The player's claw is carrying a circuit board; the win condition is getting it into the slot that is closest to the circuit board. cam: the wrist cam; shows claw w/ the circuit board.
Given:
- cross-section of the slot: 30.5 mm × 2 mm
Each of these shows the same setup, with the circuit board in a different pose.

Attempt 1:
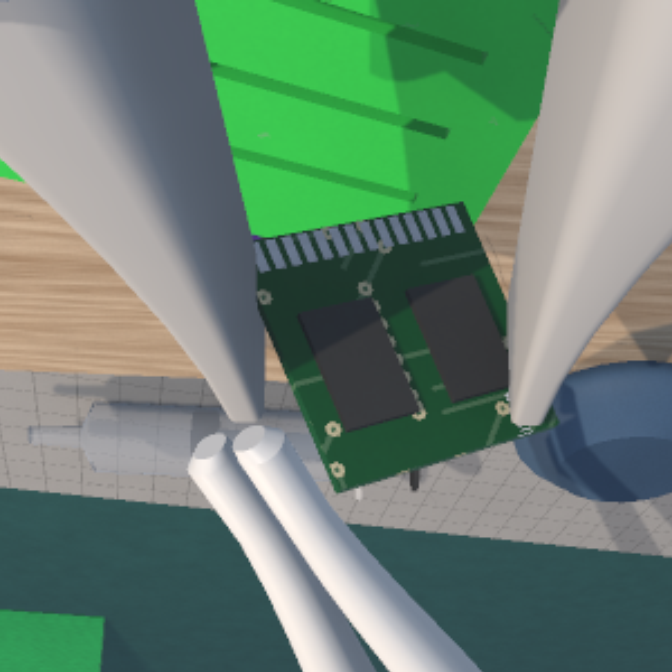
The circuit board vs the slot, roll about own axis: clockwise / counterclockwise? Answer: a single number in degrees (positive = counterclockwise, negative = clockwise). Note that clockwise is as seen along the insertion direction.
1
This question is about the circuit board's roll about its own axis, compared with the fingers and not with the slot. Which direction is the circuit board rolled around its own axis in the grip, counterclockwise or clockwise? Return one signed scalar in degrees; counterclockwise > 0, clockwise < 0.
-20
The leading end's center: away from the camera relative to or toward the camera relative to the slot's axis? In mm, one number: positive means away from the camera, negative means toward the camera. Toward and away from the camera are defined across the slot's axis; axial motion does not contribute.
1.8
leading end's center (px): [352, 224]

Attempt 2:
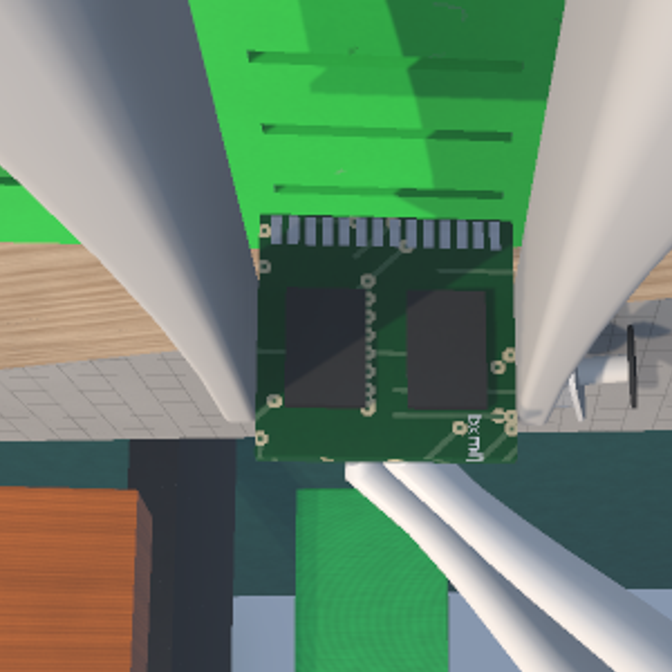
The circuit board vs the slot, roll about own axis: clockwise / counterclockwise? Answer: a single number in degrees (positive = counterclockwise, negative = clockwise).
0
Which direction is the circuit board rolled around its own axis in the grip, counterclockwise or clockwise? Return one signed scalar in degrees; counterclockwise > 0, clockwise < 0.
0
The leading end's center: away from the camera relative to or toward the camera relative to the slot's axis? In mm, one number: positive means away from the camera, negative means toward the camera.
0.0
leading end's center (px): [387, 219]
